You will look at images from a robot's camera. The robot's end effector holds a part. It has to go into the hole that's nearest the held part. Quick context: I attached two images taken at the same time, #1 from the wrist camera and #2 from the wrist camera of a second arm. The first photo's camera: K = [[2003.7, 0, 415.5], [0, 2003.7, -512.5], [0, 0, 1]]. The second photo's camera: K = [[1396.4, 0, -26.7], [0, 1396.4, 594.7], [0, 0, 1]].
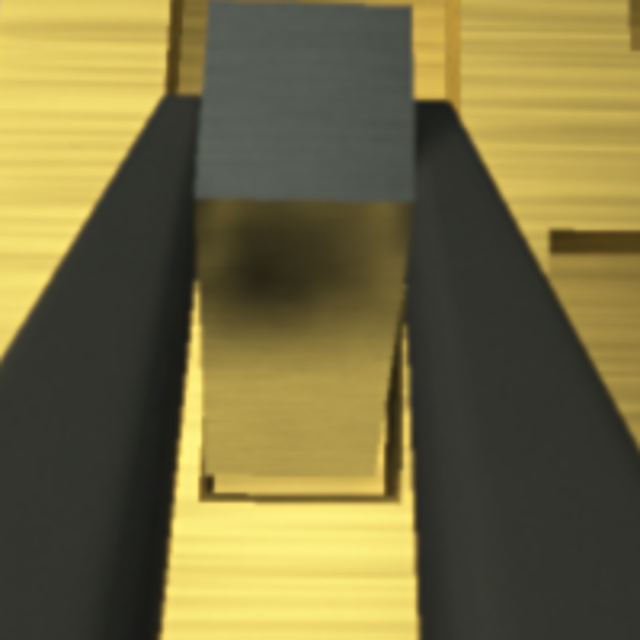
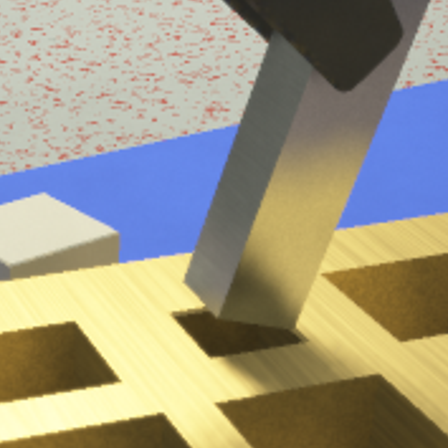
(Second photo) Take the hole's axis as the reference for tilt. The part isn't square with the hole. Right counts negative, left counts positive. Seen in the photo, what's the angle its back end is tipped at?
-16°
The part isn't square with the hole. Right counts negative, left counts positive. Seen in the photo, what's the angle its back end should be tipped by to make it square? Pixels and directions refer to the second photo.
16°
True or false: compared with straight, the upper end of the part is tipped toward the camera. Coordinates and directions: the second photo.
False
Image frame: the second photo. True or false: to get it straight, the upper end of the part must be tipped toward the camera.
True
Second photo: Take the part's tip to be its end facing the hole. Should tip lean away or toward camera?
away
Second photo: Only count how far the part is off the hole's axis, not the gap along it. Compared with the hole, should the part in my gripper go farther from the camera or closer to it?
It should go closer to the camera.
